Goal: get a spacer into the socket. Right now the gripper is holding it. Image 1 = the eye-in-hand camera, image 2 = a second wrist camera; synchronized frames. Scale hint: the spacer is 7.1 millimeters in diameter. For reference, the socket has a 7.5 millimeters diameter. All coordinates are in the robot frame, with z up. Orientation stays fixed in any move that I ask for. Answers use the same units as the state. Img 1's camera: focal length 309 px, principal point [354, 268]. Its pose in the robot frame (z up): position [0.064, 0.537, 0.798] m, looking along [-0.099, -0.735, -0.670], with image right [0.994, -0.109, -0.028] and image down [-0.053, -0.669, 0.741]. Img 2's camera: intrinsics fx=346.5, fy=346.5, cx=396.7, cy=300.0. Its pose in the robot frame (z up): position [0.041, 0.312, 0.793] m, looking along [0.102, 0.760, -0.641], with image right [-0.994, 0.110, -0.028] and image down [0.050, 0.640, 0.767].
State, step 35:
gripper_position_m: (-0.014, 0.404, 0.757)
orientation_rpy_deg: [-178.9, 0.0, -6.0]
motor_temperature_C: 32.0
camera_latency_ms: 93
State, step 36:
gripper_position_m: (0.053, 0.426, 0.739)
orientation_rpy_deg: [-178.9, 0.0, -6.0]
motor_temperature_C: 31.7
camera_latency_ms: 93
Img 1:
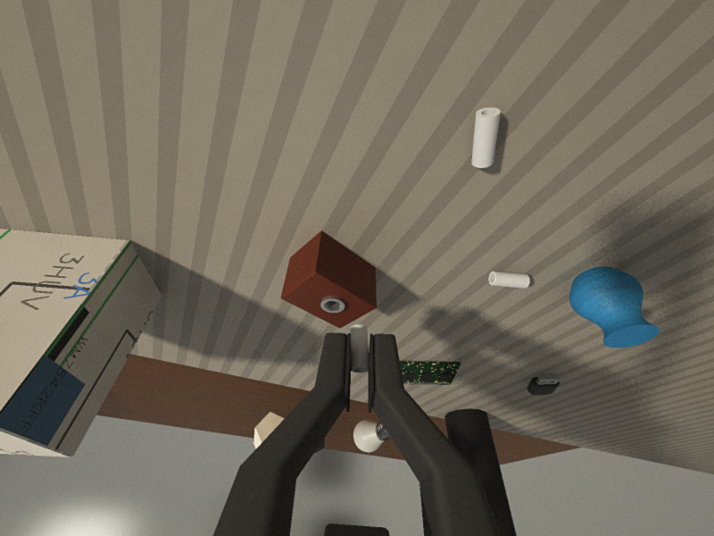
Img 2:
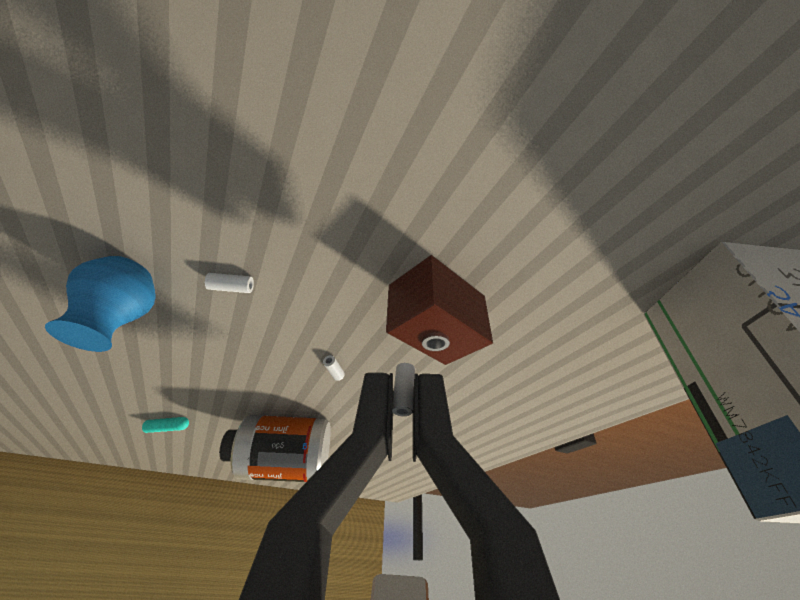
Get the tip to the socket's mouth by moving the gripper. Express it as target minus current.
(-0.012, 0.001, -0.011)

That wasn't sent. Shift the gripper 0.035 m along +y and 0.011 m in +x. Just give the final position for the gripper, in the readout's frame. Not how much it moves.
(0.064, 0.461, 0.739)

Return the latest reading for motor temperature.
31.7 C
